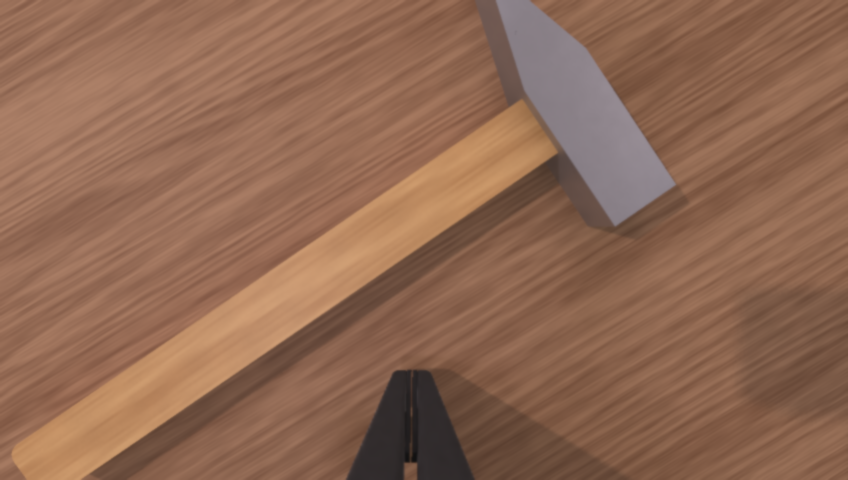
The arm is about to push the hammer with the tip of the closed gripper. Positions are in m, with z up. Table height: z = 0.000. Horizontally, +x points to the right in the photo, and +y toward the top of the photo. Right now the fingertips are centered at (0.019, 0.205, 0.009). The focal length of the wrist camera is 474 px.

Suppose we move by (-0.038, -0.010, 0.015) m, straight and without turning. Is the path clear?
Yes.

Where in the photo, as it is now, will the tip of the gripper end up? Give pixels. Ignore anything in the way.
(291, 421)

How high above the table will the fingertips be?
0.024 m
